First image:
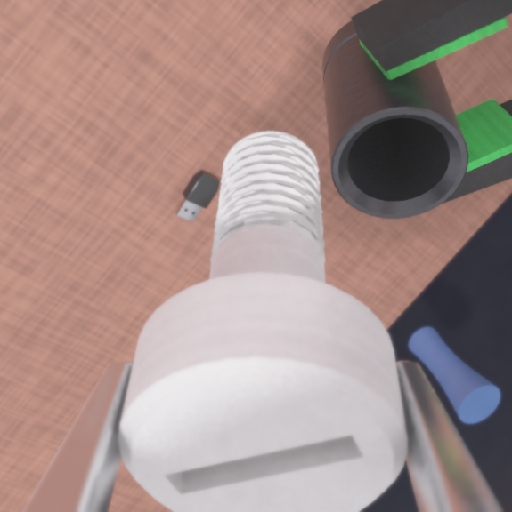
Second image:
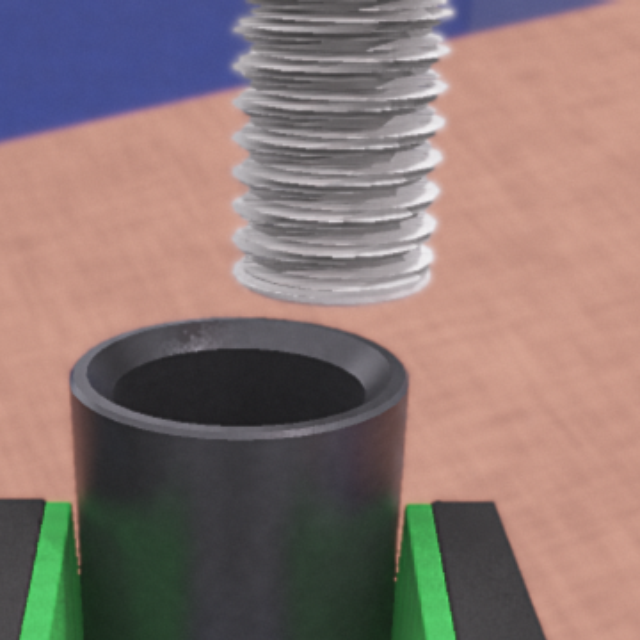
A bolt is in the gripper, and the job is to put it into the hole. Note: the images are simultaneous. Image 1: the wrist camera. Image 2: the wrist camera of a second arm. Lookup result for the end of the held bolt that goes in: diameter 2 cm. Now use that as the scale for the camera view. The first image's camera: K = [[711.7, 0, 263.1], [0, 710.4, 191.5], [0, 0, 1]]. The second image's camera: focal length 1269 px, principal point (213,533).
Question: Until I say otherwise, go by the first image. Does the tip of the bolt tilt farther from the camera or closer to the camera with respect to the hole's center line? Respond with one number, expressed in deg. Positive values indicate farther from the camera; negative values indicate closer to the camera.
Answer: 0
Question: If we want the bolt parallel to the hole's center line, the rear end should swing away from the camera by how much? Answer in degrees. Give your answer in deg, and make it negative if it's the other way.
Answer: 0
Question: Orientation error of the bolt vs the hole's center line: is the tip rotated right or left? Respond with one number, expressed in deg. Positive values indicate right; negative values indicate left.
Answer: 0
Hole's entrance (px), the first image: (399,167)
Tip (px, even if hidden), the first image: (270,169)
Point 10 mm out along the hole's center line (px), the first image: (406,196)
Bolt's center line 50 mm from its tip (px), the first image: (264,362)
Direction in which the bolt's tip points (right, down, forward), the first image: [0.03, -0.60, 0.80]
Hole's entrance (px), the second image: (238,367)
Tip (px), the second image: (331,279)
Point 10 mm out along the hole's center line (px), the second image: (239,246)
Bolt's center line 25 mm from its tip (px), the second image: (342,6)
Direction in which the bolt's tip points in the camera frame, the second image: [0.00, 0.89, 0.46]
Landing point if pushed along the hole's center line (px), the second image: (331,281)
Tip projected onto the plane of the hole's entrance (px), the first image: (270,169)
